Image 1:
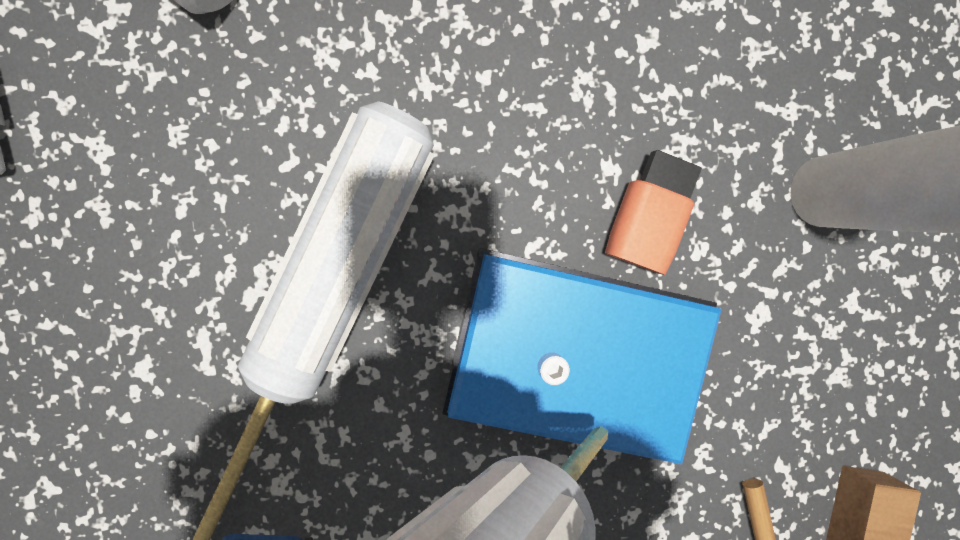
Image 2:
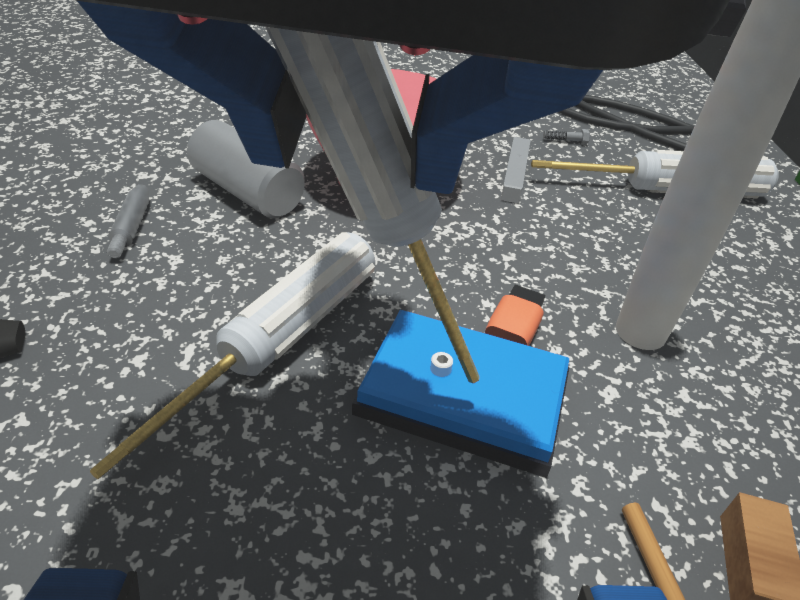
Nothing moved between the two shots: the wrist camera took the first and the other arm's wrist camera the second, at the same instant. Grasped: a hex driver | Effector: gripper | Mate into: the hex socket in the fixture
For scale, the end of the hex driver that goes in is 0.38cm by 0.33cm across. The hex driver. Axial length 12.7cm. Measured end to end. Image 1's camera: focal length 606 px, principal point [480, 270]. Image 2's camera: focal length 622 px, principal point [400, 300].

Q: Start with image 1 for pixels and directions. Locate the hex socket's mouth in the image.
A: [555, 371]

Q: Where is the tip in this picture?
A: [600, 433]

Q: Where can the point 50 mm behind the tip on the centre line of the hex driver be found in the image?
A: [541, 507]

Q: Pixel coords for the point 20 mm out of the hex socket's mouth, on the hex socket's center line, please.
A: [575, 393]

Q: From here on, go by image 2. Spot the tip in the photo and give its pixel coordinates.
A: [474, 379]

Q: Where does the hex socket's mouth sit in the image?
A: [442, 359]

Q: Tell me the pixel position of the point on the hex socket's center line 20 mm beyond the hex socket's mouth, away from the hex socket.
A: [450, 313]

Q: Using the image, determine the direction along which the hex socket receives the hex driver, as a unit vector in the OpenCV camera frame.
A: [-0.07, 0.75, 0.66]

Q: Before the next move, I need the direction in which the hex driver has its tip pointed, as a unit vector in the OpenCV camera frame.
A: [0.37, 0.78, 0.51]

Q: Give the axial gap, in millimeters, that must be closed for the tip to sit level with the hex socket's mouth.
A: 6.8 mm

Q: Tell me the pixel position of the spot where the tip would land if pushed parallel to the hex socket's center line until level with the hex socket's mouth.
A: [471, 394]

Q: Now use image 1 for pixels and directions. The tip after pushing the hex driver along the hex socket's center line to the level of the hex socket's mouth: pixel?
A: [593, 424]

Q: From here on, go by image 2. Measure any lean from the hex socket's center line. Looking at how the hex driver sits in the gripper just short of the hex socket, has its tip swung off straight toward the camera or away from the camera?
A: Its tip has swung 2° toward the camera.

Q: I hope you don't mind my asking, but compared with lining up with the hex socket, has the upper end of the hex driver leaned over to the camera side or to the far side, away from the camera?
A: Far side

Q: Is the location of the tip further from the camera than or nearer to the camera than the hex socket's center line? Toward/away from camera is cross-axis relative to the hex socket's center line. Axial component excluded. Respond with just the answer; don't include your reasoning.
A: Nearer

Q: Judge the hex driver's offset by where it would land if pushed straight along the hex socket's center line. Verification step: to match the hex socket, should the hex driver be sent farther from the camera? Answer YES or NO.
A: YES

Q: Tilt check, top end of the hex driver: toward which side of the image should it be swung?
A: Right

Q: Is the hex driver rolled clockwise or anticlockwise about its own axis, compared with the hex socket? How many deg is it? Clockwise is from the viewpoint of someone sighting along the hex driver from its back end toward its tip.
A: Anticlockwise, 9°

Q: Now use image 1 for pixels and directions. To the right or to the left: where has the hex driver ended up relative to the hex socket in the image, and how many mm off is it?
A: To the right, 9.5 mm
